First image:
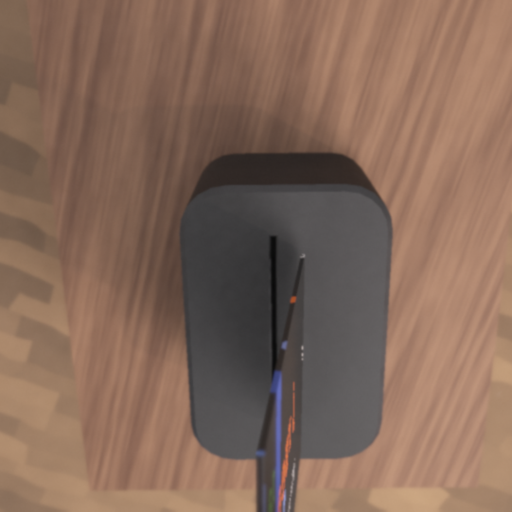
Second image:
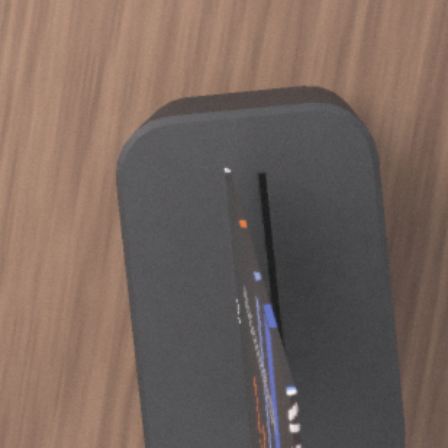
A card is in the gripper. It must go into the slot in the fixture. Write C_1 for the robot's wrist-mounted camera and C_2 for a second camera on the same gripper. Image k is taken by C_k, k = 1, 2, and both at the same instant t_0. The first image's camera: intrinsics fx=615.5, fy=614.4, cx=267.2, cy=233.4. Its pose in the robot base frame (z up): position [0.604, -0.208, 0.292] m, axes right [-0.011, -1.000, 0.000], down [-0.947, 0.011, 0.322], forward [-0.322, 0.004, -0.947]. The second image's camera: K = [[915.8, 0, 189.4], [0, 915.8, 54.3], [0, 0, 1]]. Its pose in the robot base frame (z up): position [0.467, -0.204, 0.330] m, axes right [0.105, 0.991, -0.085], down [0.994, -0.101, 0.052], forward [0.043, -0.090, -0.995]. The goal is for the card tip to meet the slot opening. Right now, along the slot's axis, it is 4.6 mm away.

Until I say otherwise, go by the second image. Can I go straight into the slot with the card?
Not yet. Swing the card's back end 7° left and 5° towards the camera, pivoting on its tip. Move the card 7 mm right and 3 mm away from the camera. Then guide it straight in.
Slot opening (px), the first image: x=274, y=335
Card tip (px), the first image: x=301, y=355
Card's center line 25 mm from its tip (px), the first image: x=294, y=404
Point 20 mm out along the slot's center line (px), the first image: x=274, y=376
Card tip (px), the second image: x=239, y=301
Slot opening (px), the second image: x=275, y=308
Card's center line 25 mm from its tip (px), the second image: x=252, y=360
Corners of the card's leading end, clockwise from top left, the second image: x=225, y=175, x=229, y=174, x=252, y=422, x=248, y=422
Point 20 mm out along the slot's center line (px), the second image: x=276, y=344
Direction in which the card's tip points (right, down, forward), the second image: [-0.03, -0.14, 0.99]
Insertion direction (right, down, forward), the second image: [0.09, -0.05, 0.99]
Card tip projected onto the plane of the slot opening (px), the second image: x=240, y=293
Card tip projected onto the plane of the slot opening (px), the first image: x=300, y=347
